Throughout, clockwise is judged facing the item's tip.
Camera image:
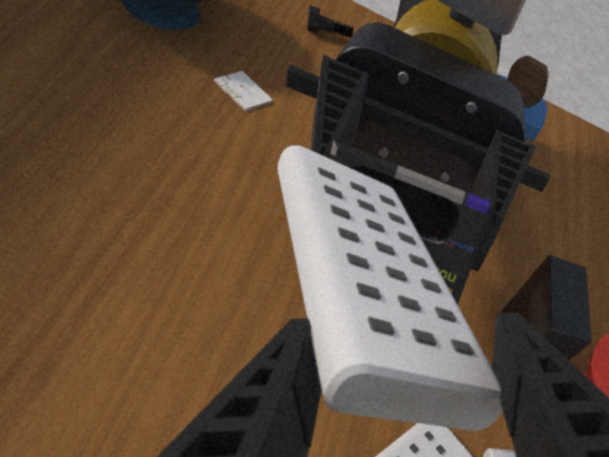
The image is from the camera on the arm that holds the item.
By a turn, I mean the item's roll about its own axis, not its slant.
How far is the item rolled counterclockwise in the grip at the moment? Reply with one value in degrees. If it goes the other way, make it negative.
30.3
